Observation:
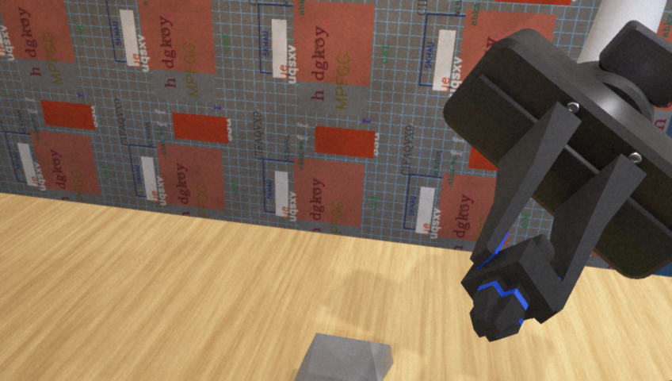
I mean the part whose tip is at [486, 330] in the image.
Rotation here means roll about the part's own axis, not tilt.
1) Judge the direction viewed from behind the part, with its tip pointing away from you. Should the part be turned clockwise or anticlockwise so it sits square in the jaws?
clockwise

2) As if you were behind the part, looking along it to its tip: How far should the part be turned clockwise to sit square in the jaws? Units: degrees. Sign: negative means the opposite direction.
+16
